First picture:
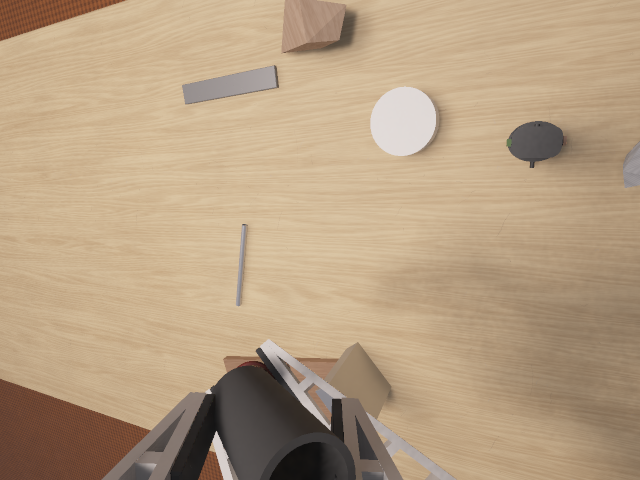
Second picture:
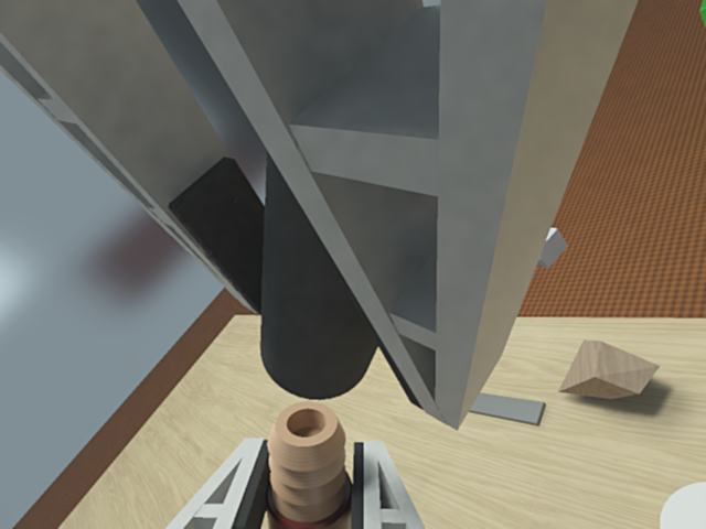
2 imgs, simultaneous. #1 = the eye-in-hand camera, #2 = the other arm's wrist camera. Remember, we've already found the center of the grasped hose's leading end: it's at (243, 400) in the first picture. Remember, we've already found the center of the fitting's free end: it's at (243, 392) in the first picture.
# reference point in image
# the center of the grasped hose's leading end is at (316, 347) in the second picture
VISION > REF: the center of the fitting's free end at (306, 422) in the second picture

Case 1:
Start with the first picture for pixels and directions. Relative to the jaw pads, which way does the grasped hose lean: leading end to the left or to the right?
Left
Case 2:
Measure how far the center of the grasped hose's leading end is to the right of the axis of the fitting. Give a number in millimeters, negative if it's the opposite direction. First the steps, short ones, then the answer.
Leading end at (243, 400), fitting at (243, 392)
Gap along the axis ≈ 19.3 mm
Pushed straight on, it lands at (254, 392)
Its miss has a component of 11.3 px to the right
Scale that way ≈ 3.03 px/mm
Offset = 11.3 / 3.03 = 3.7 mm
So: 3.7
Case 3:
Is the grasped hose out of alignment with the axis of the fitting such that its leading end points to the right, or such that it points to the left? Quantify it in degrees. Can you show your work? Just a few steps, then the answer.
Leading end at (243, 400)
30 mm back along its center line: (279, 449)
If it were straight, that would be at (217, 419)
The difference has a component of 60.4 px to the right
At about 4.77 px/mm, that's 60.4 / 4.77 = 12.7 mm
Its rear end leans asin(12.7 / 30) = 25° that way, so its leading end points to the left
So: 25° left
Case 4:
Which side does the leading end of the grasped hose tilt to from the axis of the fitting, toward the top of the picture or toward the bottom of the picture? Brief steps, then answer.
Leading end at (243, 400)
30 mm back along its center line: (279, 449)
If it were straight, that would be at (217, 419)
The difference has a component of 33.9 px toward the bottom of the picture
At about 5.23 px/mm, that's 33.9 / 5.23 = 6.5 mm
Its rear end leans asin(6.5 / 30) = 13° that way, so its leading end points toward the top of the picture
So: Up
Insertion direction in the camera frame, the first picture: [-0.01, 0.27, 0.96]
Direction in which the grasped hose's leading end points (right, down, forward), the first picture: [-0.43, 0.03, 0.90]
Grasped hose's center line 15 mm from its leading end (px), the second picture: (328, 297)
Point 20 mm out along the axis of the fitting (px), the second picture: (302, 335)
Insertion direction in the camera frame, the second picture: [-0.01, 0.92, 0.39]
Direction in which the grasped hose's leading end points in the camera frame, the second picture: [-0.18, 0.64, 0.75]
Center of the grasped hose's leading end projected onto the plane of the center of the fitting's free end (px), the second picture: (319, 432)
